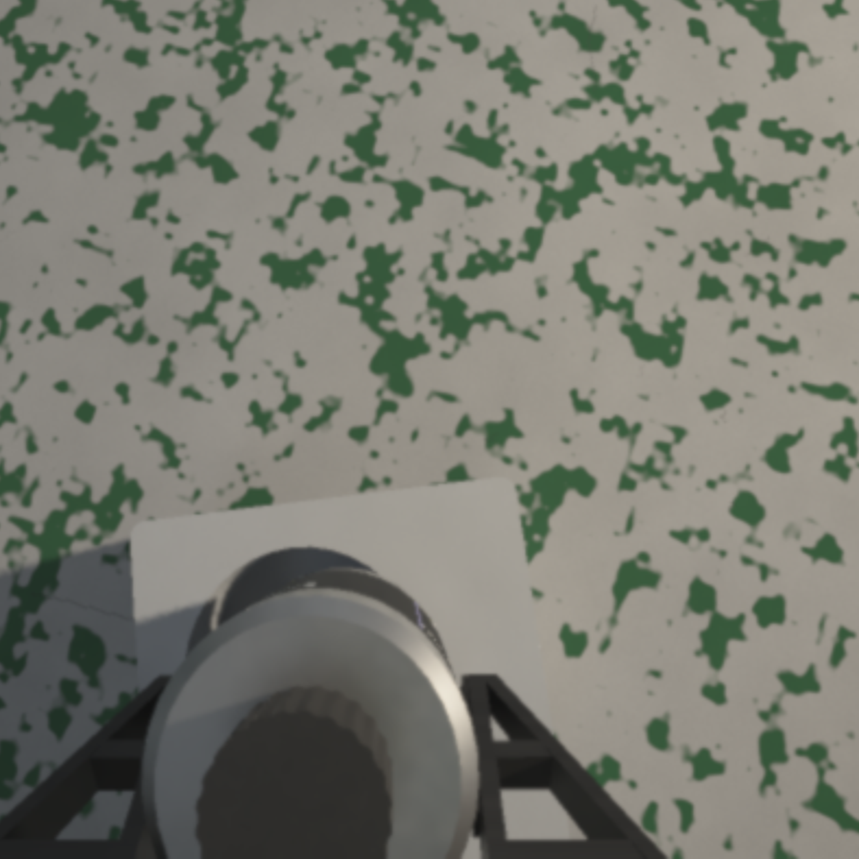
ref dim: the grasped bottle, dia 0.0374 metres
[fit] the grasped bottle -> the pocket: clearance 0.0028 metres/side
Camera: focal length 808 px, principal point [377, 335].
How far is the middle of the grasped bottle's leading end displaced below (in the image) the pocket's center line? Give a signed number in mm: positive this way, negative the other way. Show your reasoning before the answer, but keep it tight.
Leading end at [342, 676], pocket at [303, 670]
Gap along the axis ≈ 1.8 mm
Pushed straight in, it lands at [343, 674]
Its miss has a component of 4.2 px toward the bottom of the picture
Scale that way ≈ 5.94 px/mm
Offset = 4.2 / 5.94 = 0.7 mm
Answer: 0.7
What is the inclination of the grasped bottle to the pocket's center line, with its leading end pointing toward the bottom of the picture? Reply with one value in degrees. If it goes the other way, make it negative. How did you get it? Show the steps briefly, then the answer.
Leading end at [342, 676]
50 mm back along its center line: [313, 758]
If it were straight, that would be at [314, 762]
The difference has a component of 3.9 px toward the top of the picture
At about 9.33 px/mm, that's 3.9 / 9.33 = 0.4 mm
Its rear end leans asin(0.4 / 50) = 0° that way
Answer: 0
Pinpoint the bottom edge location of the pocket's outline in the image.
[300, 801]
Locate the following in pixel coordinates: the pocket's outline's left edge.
[184, 669]
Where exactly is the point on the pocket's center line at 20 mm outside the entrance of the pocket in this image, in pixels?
[288, 694]
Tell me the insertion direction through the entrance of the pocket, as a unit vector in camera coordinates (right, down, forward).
[0.02, 0.21, 0.98]
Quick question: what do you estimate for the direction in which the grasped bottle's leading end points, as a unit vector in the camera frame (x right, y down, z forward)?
[0.02, 0.22, 0.98]
